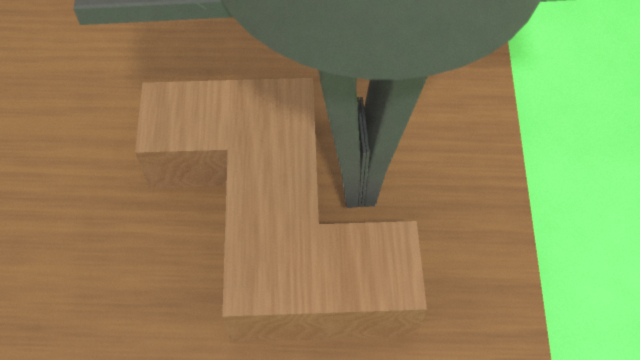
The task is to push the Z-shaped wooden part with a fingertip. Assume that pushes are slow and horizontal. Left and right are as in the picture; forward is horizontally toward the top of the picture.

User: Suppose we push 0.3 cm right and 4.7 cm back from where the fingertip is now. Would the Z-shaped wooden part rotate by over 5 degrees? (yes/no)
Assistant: yes
